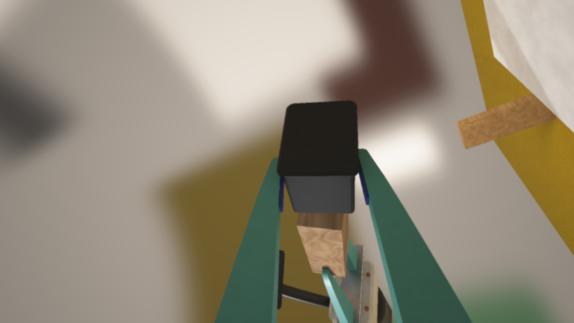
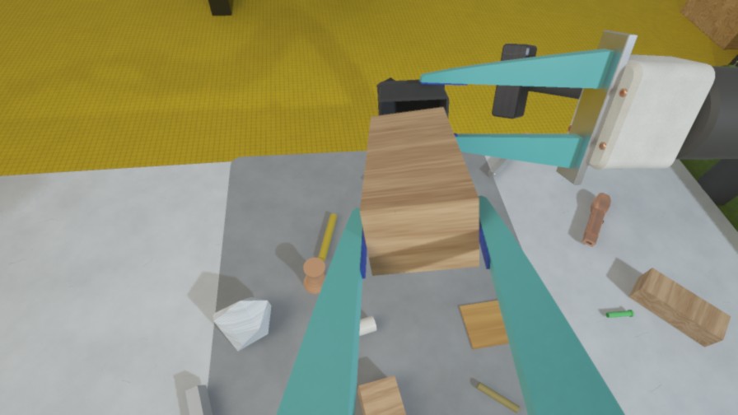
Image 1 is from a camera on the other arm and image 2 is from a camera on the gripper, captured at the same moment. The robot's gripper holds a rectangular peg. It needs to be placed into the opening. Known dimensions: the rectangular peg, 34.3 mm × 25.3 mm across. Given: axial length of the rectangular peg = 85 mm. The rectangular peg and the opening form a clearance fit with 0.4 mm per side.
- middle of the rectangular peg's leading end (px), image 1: (322, 201)
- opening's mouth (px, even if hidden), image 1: (324, 179)
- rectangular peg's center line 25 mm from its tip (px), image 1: (325, 220)
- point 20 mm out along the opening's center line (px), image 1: (327, 199)
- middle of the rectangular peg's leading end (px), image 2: (409, 137)
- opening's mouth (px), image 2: (413, 123)
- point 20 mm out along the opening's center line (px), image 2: (415, 137)
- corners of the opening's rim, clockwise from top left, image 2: (381, 102), (446, 98), (444, 144), (383, 147)
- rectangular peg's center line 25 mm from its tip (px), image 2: (411, 158)
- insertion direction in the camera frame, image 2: [0.04, -0.53, 0.85]
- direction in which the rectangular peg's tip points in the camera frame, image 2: [0.04, -0.53, 0.85]
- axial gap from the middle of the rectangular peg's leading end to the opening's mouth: 28.4 mm
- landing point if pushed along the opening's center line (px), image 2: (407, 118)
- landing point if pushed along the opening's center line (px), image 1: (318, 173)
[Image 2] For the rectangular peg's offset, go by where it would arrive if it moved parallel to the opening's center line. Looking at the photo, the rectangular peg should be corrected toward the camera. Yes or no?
No
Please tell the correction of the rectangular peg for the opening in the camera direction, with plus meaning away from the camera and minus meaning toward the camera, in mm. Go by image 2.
+3.8 mm
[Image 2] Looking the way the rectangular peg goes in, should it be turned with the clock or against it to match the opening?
With it
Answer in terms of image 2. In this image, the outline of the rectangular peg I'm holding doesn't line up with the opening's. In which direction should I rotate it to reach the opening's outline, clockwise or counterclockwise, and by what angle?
Clockwise, 5°.
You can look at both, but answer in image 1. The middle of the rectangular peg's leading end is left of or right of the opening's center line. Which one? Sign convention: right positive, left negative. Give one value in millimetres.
-2.7
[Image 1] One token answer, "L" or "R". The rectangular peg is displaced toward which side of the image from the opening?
L
